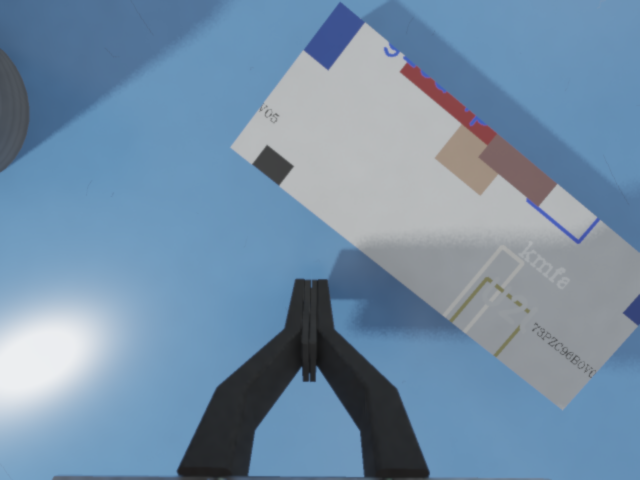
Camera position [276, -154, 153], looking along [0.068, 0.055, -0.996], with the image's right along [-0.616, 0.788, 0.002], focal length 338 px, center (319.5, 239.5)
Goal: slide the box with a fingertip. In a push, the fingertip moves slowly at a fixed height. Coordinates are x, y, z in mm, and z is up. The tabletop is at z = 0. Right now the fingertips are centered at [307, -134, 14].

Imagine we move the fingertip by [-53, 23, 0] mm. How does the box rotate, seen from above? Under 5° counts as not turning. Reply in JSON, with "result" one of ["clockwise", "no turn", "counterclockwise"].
{"result": "no turn"}
